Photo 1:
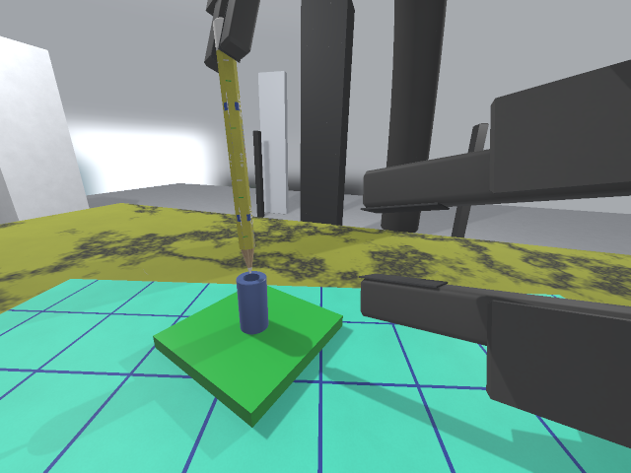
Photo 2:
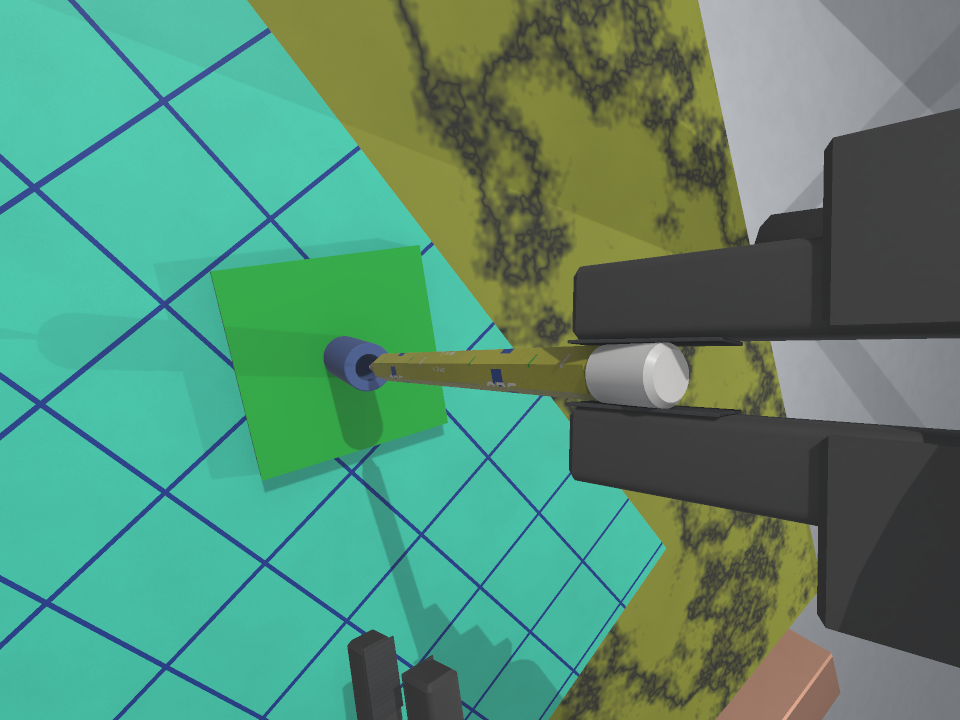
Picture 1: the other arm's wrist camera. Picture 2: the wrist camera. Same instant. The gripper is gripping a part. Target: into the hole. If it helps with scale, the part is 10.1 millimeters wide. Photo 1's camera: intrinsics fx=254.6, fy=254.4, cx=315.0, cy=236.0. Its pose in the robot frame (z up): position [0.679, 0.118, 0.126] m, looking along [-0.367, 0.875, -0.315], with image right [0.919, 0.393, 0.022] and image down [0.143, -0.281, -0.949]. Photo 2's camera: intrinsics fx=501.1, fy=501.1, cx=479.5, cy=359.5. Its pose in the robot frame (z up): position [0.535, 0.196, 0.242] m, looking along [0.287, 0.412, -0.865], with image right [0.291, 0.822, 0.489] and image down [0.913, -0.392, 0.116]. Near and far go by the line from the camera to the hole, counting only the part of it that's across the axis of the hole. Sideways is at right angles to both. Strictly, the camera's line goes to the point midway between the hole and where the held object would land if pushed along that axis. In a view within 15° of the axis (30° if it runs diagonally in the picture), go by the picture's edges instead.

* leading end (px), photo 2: (370, 366)
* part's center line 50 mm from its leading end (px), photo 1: (241, 196)
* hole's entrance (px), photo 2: (368, 367)
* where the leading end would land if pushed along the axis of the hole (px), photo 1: (250, 277)
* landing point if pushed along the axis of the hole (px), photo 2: (367, 366)
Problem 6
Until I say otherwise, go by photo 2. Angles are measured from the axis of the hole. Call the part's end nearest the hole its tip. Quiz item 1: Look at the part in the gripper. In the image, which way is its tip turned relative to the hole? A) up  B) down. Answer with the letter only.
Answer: B
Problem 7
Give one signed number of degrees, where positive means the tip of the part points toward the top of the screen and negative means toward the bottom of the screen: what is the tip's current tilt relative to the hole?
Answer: -7
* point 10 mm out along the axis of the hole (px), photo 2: (376, 370)
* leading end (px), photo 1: (250, 273)
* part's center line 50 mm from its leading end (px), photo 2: (421, 368)
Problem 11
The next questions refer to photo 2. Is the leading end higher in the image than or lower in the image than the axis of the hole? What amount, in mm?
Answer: higher, 0.4 mm
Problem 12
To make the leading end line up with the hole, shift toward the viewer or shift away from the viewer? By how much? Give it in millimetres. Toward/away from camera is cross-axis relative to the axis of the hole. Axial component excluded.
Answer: away, 0.6 mm
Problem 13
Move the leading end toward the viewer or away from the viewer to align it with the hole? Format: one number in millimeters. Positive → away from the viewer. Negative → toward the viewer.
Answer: +0.6
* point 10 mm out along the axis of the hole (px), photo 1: (250, 263)
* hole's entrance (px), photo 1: (251, 277)
